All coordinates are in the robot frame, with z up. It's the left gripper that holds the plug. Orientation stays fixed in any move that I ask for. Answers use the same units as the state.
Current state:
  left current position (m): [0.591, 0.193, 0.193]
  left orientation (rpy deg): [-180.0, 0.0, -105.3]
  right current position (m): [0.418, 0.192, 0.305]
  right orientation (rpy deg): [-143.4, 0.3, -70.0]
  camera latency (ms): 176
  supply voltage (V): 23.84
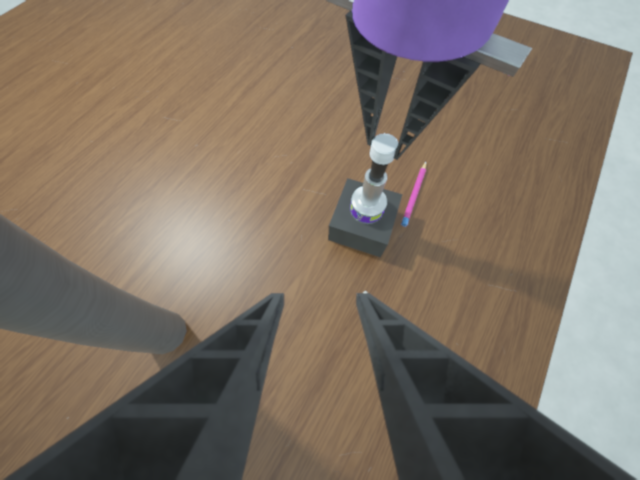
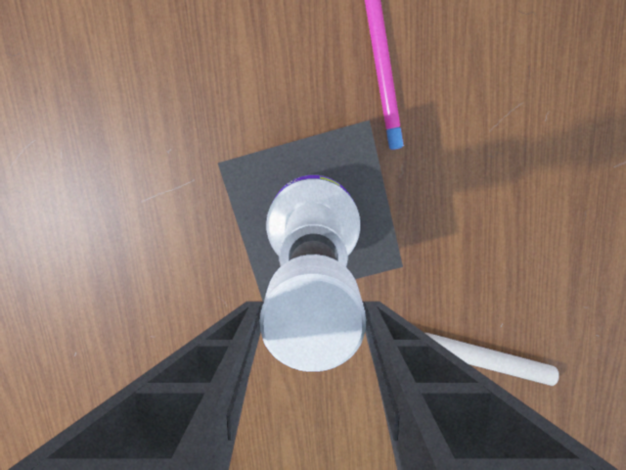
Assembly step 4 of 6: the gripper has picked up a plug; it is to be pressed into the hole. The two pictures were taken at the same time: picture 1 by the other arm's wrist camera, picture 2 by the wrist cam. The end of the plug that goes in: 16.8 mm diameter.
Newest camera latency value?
176 ms
